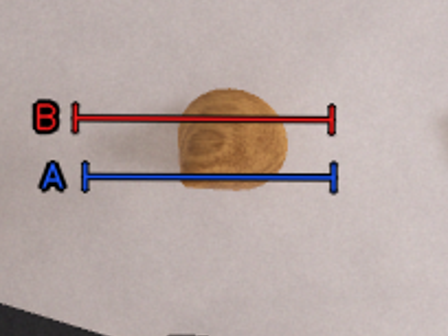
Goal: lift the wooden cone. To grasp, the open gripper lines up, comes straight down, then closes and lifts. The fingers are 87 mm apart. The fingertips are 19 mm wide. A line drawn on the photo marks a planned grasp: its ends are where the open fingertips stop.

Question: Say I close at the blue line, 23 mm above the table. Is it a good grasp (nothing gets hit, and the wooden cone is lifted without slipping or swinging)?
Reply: Yes.
